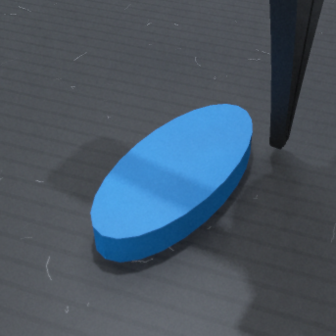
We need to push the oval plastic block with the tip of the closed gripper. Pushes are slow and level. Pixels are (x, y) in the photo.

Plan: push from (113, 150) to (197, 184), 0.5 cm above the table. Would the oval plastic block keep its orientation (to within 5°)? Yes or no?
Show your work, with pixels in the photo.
In the photo, it goes mostly right.
The center of mass is at (179, 173).
The push's line passes through the center of mass.
Pushing right, through the center of mass, slides it with almost no turn.
Answer: Yes
